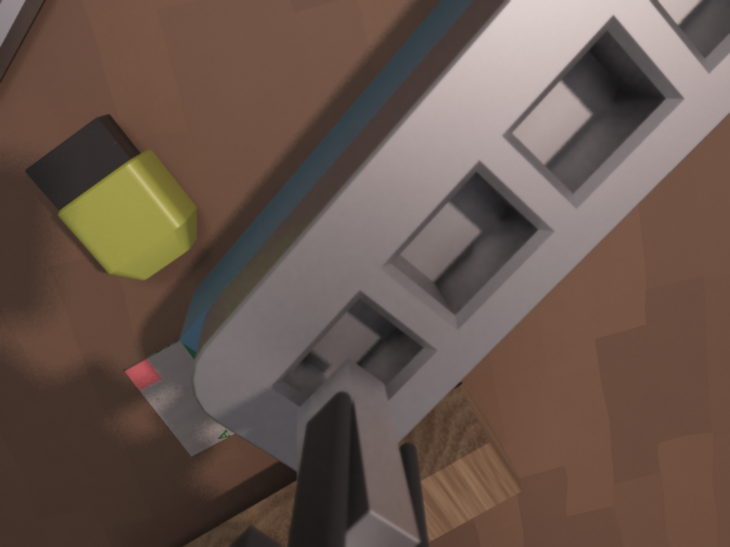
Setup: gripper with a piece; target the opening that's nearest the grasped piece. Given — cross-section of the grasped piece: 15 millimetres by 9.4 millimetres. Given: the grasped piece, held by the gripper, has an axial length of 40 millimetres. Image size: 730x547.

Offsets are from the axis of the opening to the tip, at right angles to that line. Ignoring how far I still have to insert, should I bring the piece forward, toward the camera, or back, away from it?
I should bring it forward.

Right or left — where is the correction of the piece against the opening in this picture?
Right

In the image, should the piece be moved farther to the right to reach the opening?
Yes

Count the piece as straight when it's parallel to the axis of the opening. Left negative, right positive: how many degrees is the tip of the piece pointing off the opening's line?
1.8°
